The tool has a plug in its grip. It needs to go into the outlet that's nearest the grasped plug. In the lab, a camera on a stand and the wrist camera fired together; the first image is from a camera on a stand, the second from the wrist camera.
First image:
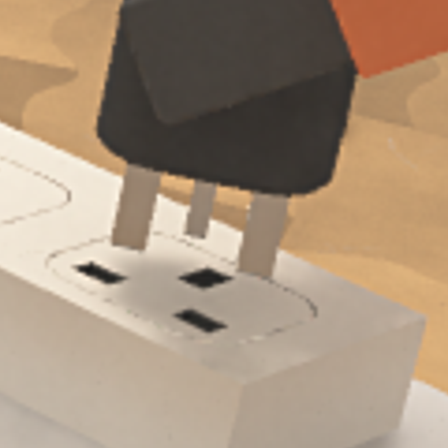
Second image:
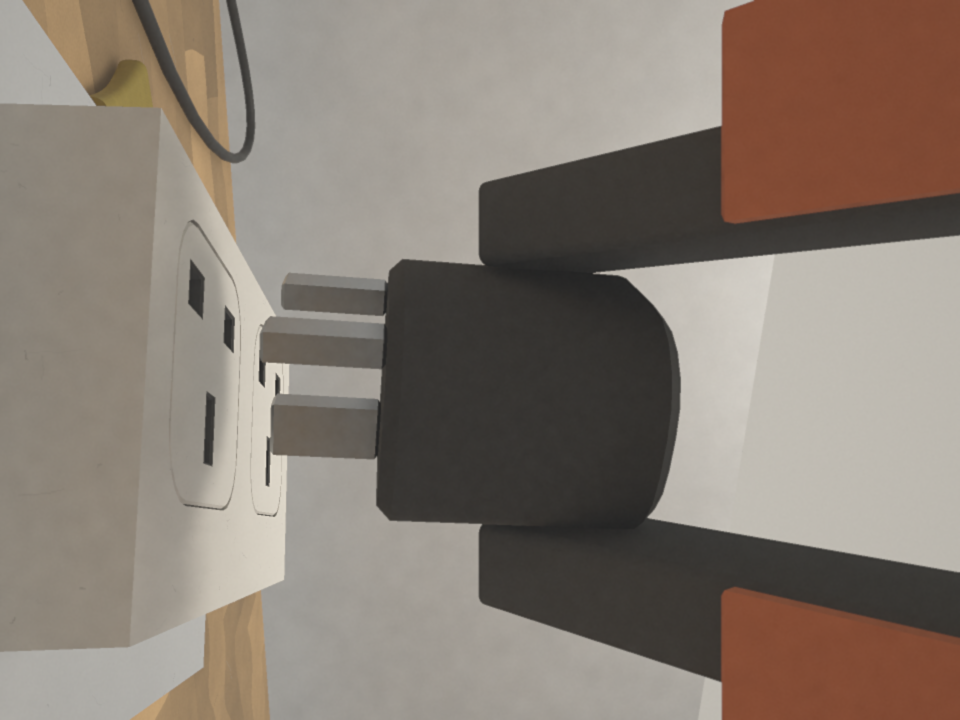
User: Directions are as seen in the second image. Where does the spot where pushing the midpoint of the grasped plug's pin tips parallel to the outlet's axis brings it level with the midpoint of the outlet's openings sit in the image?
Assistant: (211, 376)

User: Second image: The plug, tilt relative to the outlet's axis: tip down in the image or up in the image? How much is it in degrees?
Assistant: Up, 4°

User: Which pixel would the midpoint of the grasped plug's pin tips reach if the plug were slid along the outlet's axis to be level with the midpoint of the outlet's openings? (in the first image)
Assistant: (183, 287)

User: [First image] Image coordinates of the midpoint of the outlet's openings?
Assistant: (181, 286)

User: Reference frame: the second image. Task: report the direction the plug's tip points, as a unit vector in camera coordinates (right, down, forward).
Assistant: [-0.99, -0.06, -0.13]

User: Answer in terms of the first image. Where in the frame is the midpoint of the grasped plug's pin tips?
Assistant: (193, 243)

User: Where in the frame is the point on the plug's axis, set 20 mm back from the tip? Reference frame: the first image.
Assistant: (217, 136)

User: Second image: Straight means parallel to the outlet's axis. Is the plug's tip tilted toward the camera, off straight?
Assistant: Yes.

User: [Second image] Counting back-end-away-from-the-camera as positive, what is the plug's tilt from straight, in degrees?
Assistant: 2 degrees

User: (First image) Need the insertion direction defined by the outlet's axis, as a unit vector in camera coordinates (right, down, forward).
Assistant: [-0.14, 0.90, 0.40]

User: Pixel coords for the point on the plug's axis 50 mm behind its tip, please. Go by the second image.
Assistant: (613, 395)

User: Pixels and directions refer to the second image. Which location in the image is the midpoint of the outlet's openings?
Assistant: (211, 376)

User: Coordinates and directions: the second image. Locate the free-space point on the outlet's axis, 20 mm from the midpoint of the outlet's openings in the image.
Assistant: (354, 376)

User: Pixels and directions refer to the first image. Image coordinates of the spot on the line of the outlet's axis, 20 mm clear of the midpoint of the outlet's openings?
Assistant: (204, 182)

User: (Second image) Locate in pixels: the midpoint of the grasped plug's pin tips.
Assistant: (272, 376)

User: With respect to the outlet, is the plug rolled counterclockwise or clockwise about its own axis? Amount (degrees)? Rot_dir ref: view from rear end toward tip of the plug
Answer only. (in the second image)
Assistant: Counterclockwise, 32°

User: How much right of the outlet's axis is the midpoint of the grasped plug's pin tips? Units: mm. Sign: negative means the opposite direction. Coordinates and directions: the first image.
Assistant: 0.4
